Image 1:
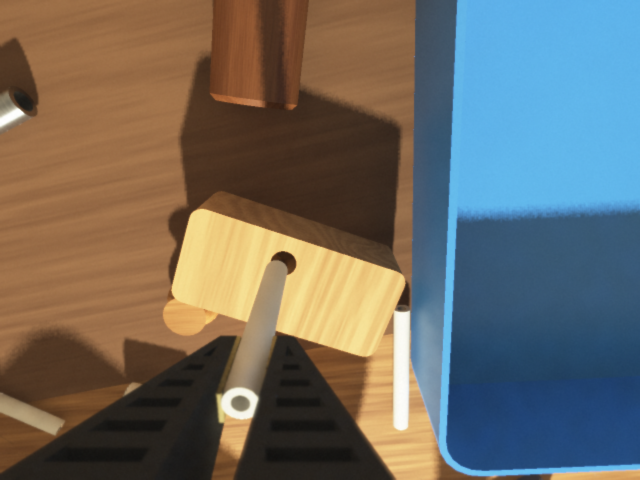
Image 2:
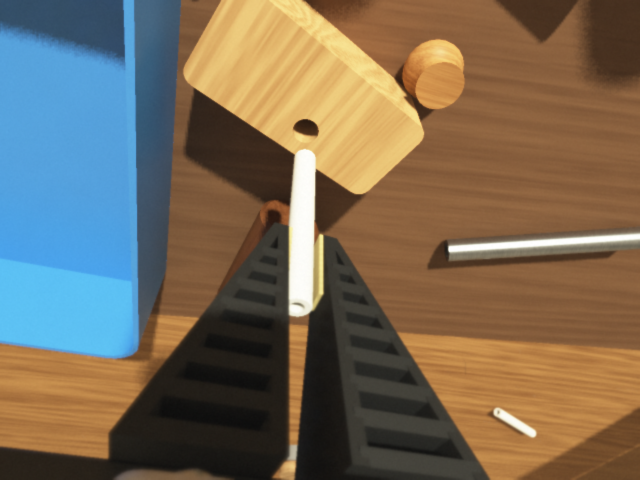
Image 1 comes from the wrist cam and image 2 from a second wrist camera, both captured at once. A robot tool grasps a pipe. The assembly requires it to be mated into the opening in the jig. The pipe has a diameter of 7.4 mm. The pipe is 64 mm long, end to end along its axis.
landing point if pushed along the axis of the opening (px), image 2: (306, 138)
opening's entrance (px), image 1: (283, 263)
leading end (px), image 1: (276, 270)
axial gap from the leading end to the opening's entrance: 13.8 mm
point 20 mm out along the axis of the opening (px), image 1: (277, 286)
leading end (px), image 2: (304, 158)

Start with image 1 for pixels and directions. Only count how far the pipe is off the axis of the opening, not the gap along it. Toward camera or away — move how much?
2.5 mm away from the camera.

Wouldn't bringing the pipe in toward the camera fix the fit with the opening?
No
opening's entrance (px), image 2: (305, 131)

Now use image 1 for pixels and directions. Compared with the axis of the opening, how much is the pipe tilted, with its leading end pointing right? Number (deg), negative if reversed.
0
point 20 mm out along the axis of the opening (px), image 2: (304, 161)
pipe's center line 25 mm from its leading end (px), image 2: (302, 204)

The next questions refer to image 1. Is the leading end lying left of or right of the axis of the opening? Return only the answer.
left
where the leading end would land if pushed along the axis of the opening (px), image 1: (280, 256)
